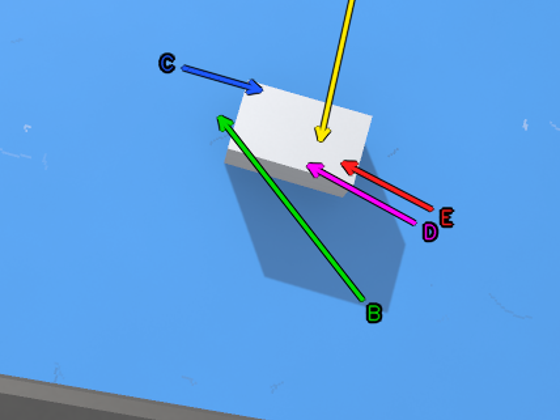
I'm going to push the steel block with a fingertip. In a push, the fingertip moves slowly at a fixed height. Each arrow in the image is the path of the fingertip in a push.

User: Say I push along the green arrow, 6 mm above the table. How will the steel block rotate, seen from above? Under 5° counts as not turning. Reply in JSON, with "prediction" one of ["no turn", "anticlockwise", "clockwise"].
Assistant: {"prediction": "clockwise"}
